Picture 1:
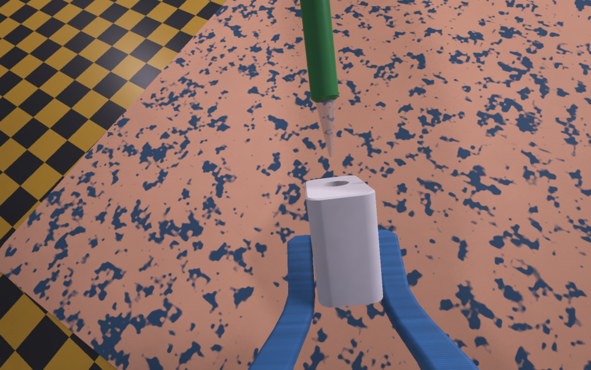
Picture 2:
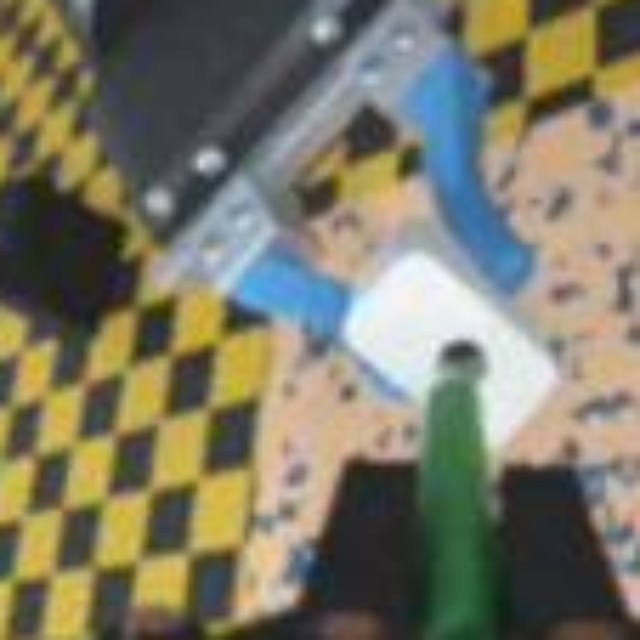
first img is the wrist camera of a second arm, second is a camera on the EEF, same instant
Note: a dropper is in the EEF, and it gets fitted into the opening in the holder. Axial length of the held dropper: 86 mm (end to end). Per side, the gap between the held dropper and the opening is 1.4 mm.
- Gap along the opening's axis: 9.1 mm

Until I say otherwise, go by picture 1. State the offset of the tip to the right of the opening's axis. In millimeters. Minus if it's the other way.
-0.5
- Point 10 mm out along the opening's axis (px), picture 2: (463, 385)

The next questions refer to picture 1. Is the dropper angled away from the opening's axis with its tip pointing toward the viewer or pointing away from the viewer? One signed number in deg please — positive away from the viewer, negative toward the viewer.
0
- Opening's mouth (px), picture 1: (335, 183)
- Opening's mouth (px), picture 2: (462, 365)
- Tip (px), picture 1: (330, 156)
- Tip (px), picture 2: (451, 367)
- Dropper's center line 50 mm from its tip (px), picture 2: (455, 500)

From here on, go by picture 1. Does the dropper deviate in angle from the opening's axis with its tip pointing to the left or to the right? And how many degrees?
0°

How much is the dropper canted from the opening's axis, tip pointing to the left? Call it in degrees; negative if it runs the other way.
0
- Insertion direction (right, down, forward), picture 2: [0.07, -0.28, 0.96]
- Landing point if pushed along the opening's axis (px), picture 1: (333, 185)
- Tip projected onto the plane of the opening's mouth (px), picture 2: (451, 349)
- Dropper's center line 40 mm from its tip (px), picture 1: (316, 13)
